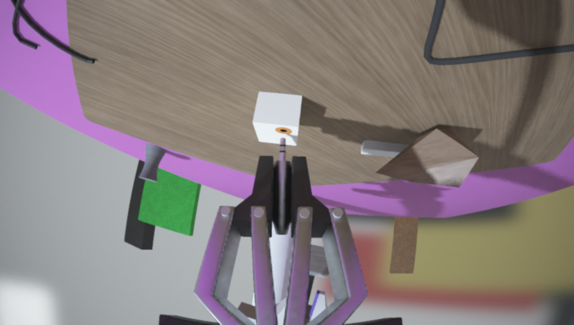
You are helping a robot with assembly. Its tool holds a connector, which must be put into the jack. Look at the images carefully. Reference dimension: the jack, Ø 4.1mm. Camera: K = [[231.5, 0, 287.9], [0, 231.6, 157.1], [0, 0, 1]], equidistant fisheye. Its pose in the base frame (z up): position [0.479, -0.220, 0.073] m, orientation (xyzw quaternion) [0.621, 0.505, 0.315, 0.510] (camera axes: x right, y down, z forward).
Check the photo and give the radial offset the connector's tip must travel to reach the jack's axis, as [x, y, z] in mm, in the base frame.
[-3.2, 0.9, 0.0]
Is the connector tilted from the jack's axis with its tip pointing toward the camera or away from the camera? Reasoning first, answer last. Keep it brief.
If it were straight, the connector would be seen about 69° from end-on
It's seen about 74° from end-on
Its rear end leans 74 - 69 = 5° away from the camera, so its tip points toward the camera
Answer: toward
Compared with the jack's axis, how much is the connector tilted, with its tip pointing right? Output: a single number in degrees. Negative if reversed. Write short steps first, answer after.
Tip at (283, 138)
50 mm back along its center line: (281, 226)
If it were straight, that would be at (270, 226)
The difference has a component of 10.8 px right
At about 1.85 px/mm, that's 10.8 / 1.85 = 5.8 mm
Its rear end leans asin(5.8 / 50) = 7° that way, so its tip points left
Answer: -7
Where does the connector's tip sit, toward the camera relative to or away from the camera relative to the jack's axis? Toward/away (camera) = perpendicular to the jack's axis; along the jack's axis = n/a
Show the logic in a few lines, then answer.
Tip at (283, 138), jack at (283, 130)
Gap along the axis ≈ 3.3 mm
Pushed straight in, it lands at (283, 132)
Its miss has a component of 2.2 px away from the camera
Scale that way ≈ 0.67 px/mm
Offset = 2.2 / 0.67 = 3.3 mm
Answer: away
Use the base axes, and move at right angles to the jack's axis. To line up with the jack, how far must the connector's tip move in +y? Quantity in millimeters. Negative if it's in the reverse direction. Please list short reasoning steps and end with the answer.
Move right ≈ -0.3 mm, along [0.36, 0.93, 0.00]
Move away from the camera ≈ -3.3 mm, along [0.93, -0.36, 0.00]
y: -0.3 × 0.93 + -3.3 × -0.36 = 0.9 mm
Answer: 0.9
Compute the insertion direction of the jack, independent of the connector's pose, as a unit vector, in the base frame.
[0.00, 0.00, -1.00]
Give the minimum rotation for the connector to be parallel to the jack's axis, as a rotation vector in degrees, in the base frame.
[5, -7, 0]
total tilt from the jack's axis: 8 degrees
